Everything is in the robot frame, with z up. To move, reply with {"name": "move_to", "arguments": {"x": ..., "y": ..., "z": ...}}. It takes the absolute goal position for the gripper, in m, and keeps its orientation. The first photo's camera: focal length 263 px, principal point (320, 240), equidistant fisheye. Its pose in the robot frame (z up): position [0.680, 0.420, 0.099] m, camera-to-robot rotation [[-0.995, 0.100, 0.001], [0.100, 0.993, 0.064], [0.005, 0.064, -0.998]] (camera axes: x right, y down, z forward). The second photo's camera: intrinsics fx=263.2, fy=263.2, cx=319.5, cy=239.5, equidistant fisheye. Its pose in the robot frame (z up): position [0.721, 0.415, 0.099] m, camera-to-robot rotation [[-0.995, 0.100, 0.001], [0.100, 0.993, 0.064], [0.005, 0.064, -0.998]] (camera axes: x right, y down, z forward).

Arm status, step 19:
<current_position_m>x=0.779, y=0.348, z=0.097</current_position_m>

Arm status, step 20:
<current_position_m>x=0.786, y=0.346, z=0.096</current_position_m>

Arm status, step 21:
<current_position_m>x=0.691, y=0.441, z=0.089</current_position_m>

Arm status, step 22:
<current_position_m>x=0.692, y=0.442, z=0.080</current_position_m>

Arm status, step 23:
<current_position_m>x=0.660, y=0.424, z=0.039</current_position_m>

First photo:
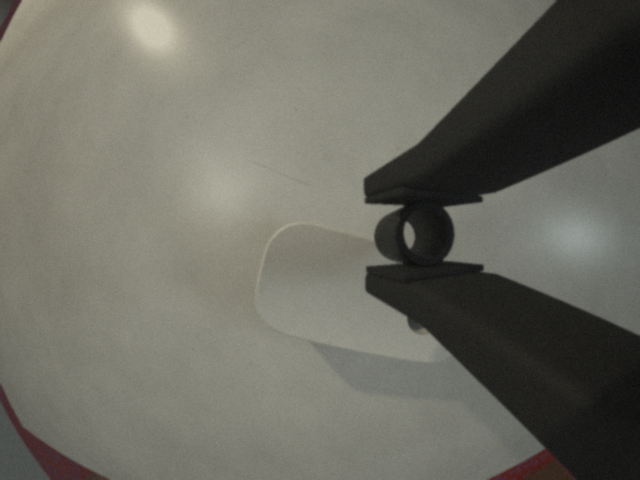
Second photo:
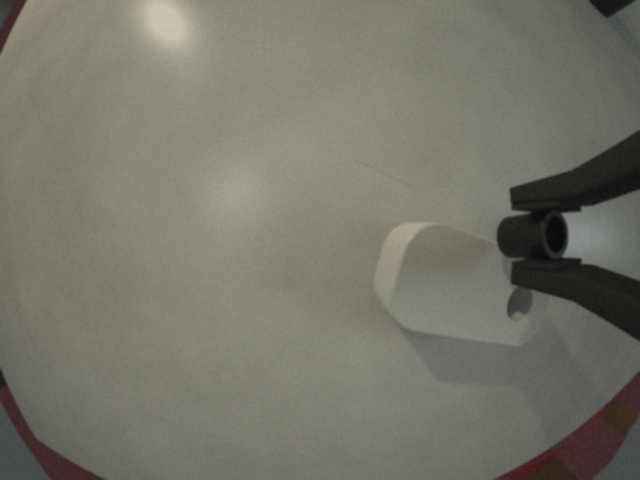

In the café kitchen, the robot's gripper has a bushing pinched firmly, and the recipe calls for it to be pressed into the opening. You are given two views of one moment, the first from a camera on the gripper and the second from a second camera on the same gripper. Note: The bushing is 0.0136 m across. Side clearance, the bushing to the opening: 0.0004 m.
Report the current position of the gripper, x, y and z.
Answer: x=0.660, y=0.424, z=0.039
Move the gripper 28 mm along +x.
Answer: {"name": "move_to", "arguments": {"x": 0.688, "y": 0.424, "z": 0.039}}
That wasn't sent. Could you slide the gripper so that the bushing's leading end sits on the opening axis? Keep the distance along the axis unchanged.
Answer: {"name": "move_to", "arguments": {"x": 0.649, "y": 0.450, "z": 0.039}}
